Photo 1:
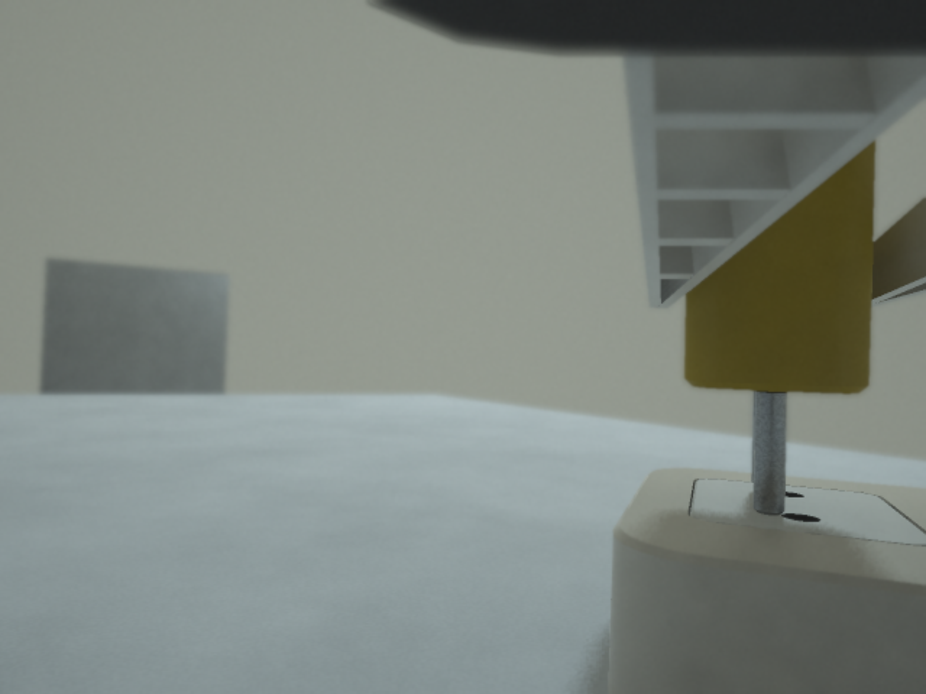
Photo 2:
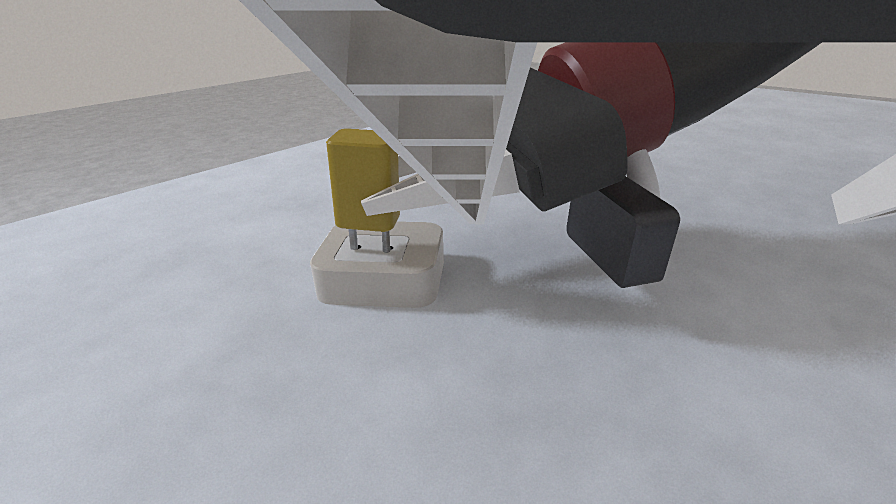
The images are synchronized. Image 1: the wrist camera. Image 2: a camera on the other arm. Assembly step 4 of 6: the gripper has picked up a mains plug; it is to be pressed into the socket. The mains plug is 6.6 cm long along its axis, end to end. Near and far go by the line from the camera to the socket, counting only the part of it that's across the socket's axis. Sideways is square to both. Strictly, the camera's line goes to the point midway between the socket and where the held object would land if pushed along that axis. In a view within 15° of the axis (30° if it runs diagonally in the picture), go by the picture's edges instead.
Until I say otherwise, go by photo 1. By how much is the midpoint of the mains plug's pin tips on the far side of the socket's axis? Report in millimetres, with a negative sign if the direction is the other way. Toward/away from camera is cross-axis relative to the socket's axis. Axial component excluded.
0
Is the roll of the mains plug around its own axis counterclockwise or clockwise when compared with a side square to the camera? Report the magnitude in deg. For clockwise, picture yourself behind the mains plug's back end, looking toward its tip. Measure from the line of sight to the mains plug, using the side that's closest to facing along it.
counterclockwise, 2°
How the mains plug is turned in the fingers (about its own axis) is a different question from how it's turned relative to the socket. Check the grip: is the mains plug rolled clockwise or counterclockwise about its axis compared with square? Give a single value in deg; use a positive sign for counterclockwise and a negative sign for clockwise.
-23
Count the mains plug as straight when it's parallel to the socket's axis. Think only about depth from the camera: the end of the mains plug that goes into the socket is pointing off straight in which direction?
Away from the camera
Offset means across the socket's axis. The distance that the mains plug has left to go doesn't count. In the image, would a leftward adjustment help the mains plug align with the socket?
No
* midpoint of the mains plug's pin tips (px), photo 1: (766, 497)
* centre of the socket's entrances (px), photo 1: (793, 505)
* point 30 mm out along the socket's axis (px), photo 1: (798, 320)
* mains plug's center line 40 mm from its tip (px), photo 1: (771, 255)
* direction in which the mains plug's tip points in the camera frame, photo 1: [-0.01, 1.00, 0.03]
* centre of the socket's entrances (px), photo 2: (372, 247)
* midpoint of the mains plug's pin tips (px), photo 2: (370, 250)
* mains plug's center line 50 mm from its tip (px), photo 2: (364, 166)
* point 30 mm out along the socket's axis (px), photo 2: (367, 199)
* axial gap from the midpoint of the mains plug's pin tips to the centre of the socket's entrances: 1 mm
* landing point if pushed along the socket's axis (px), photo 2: (370, 251)
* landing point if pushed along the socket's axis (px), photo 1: (766, 501)
